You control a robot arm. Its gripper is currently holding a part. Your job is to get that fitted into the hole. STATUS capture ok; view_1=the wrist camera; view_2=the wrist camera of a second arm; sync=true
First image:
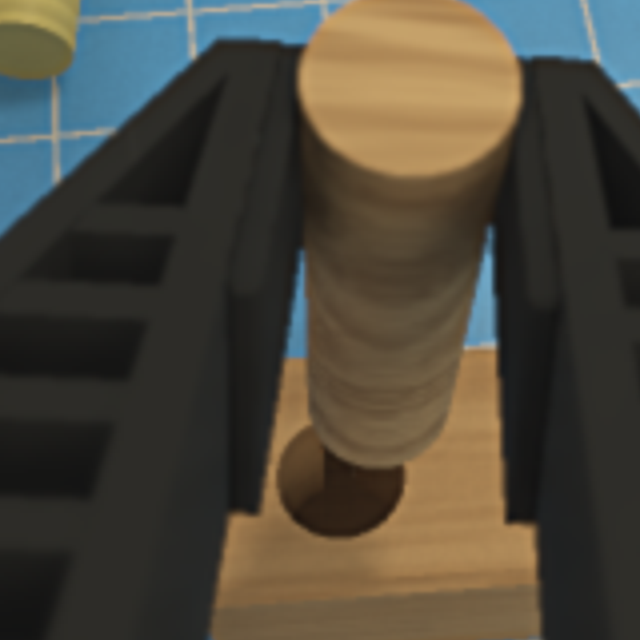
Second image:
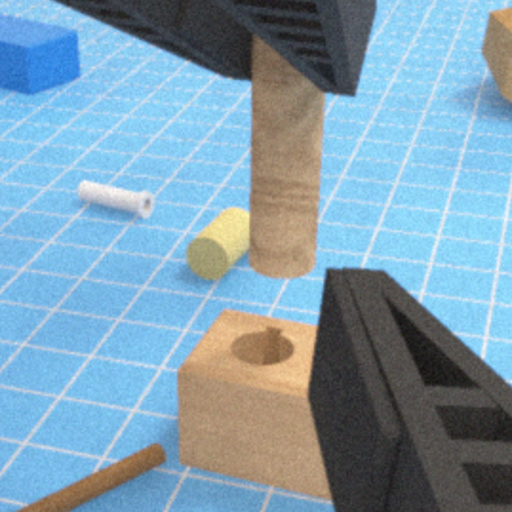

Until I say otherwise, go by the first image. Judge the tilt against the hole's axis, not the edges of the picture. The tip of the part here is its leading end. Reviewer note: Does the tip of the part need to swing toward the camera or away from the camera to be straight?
The tip needs to swing 2.2° toward the camera.
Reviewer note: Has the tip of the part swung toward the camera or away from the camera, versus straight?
The tip has swung 2.2° away from the camera.
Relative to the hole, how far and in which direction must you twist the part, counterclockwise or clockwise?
Twist it 6.2° counterclockwise.
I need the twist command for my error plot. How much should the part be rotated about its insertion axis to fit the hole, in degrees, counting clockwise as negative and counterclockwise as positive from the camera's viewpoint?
6.2°
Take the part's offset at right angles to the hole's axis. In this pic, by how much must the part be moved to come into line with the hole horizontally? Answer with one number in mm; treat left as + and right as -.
+4.0 mm
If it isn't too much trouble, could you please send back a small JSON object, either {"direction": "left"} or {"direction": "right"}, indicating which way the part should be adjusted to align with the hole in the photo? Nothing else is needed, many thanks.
{"direction": "left"}
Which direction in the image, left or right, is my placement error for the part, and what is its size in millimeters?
Right, 4.0 mm
